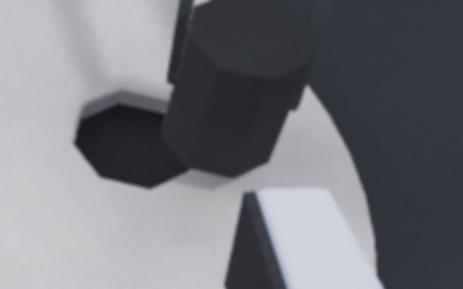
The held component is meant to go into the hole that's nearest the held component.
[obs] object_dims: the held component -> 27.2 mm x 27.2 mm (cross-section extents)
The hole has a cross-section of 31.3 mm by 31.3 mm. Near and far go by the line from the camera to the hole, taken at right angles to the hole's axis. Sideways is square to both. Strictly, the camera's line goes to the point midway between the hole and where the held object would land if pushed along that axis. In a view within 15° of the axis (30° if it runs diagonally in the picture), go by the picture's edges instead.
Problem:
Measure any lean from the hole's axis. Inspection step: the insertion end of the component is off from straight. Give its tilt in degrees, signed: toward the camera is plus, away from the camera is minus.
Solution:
2°
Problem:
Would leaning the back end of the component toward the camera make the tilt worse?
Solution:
No
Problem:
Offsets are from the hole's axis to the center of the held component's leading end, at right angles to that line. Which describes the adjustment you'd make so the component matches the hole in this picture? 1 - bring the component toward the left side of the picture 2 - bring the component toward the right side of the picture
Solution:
1
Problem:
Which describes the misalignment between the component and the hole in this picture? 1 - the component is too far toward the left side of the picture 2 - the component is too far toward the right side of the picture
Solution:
2
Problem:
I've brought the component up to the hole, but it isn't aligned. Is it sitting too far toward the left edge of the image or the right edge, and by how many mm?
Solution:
The right edge, 19.6 mm
